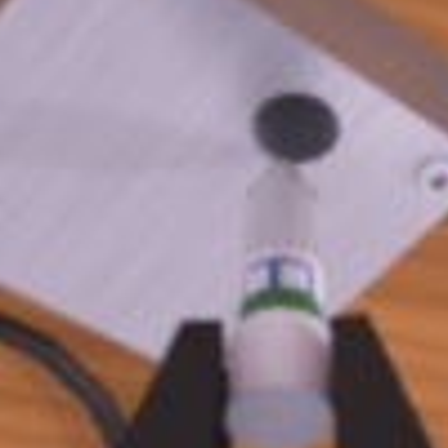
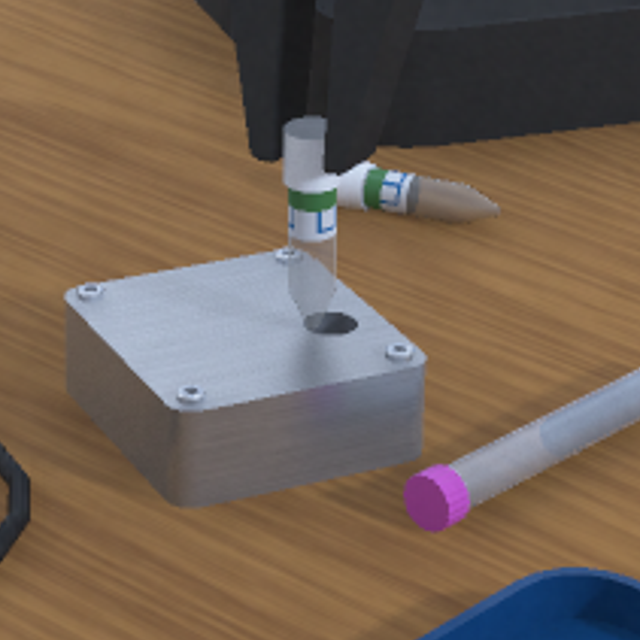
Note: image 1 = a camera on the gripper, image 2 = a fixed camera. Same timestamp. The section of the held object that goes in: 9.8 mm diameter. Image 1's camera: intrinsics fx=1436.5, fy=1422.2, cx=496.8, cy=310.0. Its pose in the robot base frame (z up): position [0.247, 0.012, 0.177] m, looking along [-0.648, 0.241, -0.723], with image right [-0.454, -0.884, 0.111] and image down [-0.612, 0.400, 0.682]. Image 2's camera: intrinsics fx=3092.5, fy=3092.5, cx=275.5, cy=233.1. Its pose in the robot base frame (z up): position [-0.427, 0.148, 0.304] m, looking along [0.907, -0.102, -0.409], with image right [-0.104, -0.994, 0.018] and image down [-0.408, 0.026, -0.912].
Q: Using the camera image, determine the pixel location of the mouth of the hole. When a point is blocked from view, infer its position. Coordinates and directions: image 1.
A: (295, 128)

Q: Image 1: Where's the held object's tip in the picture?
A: (281, 163)

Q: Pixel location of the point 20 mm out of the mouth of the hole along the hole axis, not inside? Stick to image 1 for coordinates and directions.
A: (297, 225)

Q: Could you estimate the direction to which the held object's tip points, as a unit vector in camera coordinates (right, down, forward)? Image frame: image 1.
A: [-0.10, -0.71, 0.70]

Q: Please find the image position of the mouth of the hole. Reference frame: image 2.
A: (330, 323)

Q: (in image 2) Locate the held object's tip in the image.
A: (312, 326)

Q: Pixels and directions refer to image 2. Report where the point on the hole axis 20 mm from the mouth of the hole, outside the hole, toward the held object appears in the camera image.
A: (332, 236)

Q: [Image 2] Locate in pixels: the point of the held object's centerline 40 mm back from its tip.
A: (312, 150)

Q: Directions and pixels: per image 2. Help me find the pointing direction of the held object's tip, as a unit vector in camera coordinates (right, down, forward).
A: [0.00, 0.90, 0.43]

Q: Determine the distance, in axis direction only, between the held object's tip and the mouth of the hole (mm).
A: 1 mm

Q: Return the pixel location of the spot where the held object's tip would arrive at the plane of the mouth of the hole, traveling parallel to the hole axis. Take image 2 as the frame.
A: (312, 330)

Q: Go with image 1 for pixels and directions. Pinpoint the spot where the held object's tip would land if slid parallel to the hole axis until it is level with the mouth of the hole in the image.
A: (281, 158)

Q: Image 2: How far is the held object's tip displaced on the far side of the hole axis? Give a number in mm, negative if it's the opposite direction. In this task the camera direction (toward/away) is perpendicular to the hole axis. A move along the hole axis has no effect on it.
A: -4

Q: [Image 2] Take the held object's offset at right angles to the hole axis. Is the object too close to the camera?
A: Yes.

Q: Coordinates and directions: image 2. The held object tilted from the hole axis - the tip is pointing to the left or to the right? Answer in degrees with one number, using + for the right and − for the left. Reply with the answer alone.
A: 1

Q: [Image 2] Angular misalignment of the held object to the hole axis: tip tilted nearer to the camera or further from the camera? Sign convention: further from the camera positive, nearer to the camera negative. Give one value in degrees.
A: 1

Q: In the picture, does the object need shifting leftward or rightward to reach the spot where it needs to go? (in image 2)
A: It needs shifting rightward.
